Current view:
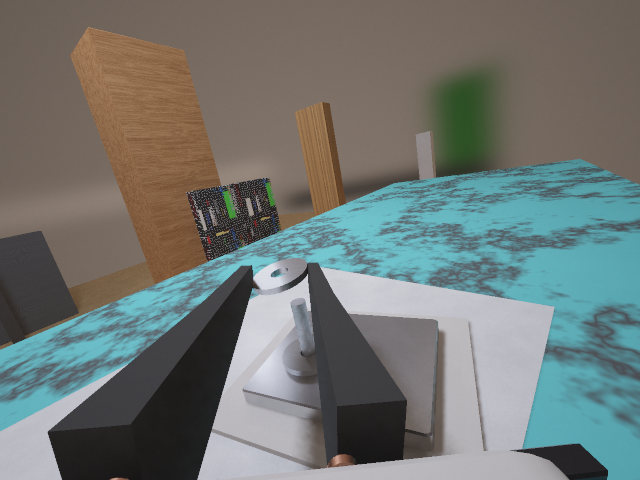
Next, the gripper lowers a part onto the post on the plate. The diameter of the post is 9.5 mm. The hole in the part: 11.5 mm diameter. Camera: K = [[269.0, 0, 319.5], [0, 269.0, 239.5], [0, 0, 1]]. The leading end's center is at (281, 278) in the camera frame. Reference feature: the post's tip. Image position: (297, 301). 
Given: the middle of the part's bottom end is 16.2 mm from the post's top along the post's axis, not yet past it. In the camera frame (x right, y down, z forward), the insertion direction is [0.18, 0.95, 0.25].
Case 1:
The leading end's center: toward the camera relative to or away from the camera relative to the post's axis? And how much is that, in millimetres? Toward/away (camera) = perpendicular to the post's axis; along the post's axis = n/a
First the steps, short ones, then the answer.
Leading end at (281, 278), post at (297, 301)
Gap along the axis ≈ 16.2 mm
Pushed straight on, it lands at (287, 301)
Its miss has a component of 2.8 px away from the camera
Scale that way ≈ 0.7 px/mm
Offset = 2.8 / 0.7 = 4.0 mm
Answer: Away, 4.0 mm
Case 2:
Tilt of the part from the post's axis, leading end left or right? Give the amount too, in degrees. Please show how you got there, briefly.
Leading end at (281, 278)
10 mm back along its center line: (276, 264)
If it were straight, that would be at (277, 263)
The difference has a component of 2.1 px left
At about 1.67 px/mm, that's 2.1 / 1.67 = 1.3 mm
Its back end leans asin(1.3 / 10) = 7° that way, so its leading end points right
Answer: Right, 7 deg
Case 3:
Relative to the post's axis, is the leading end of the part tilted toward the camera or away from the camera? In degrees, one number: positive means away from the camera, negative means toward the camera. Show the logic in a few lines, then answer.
If it were straight, the part would be seen about 70° from end-on
It's seen about 65° from end-on
Its back end leans 70 - 65 = 5° toward the camera, so its leading end points away from the camera
Answer: 5
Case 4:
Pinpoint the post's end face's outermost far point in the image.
(296, 298)
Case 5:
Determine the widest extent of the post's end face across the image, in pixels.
15 px
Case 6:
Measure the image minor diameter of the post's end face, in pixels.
7 px
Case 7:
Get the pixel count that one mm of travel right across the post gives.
1.6
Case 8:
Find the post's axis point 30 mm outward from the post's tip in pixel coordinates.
(287, 256)
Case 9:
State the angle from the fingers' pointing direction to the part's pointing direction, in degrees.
84 deg
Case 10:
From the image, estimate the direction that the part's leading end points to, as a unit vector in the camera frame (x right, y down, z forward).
[0.28, 0.89, 0.35]
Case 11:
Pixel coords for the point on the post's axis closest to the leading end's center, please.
(292, 277)
